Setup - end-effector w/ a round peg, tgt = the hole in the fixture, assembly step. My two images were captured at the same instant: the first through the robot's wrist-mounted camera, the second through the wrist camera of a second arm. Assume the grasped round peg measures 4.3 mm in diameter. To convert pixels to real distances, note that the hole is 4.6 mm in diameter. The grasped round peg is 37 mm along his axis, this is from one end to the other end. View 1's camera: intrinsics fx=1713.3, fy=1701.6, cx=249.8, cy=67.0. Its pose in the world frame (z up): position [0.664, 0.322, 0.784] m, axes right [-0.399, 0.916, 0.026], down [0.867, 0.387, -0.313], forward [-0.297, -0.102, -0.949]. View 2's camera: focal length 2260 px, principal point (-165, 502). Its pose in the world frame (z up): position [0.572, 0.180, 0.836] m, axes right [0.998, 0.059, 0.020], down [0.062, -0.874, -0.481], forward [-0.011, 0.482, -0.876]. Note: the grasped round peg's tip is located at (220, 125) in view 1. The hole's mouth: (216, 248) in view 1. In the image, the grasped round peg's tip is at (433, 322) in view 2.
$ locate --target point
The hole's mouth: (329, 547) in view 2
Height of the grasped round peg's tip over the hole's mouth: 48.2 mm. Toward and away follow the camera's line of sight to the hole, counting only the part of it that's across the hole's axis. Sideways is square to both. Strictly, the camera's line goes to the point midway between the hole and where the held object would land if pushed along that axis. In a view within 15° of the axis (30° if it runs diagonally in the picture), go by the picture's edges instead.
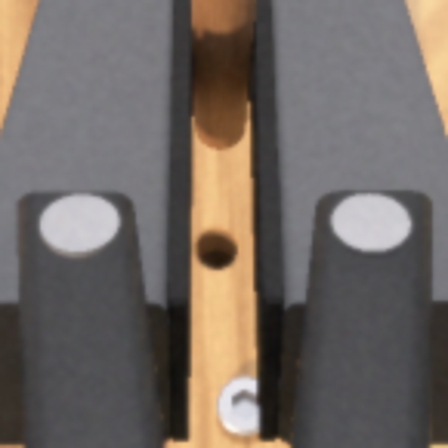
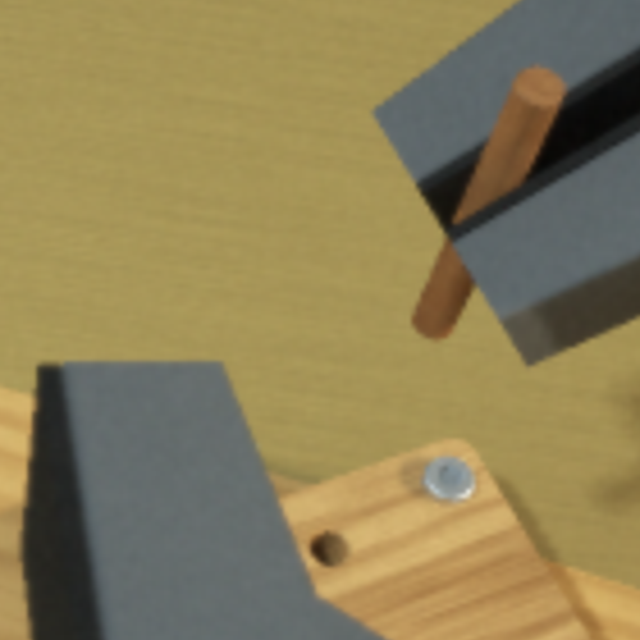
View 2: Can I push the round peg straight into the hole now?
Yes. It's lined up and straight, so guide it straight in.
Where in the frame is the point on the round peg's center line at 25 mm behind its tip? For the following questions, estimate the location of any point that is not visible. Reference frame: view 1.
(222, 21)
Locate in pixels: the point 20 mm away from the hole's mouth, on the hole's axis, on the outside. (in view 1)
(218, 205)
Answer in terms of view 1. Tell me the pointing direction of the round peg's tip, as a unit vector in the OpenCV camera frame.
[-0.02, 0.32, 0.95]
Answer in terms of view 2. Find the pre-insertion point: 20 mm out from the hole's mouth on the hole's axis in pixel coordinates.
(367, 463)
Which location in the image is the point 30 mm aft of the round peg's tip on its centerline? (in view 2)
(517, 135)
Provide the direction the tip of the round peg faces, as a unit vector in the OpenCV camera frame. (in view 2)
[-0.02, 0.48, 0.88]
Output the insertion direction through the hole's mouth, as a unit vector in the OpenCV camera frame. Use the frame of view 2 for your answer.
[-0.02, 0.48, 0.88]
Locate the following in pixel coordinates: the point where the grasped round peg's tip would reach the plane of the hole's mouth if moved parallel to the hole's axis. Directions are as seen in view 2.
(330, 547)
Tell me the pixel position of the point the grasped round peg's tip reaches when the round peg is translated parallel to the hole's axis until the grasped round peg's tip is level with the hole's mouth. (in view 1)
(216, 248)
